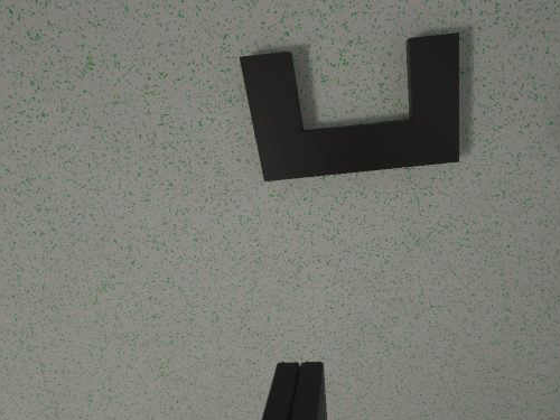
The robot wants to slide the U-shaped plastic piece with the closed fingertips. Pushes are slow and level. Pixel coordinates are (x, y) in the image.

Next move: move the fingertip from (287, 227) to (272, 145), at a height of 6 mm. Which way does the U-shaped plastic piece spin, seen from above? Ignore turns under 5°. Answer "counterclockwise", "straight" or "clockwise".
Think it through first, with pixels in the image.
In the image, it goes mostly up.
The center of mass is at (356, 123).
The push's line passes left of the center of mass.
Pushing up, left of the center of mass, turns it clockwise.
Answer: clockwise
